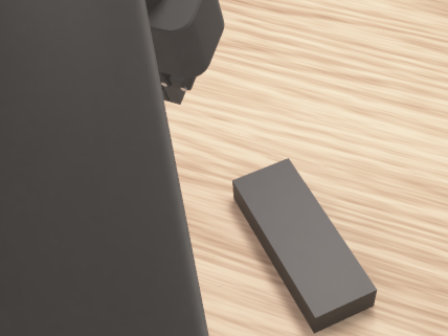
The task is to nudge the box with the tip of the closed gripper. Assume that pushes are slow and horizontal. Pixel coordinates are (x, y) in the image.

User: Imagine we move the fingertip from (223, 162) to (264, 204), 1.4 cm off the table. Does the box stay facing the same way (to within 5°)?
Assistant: Yes.
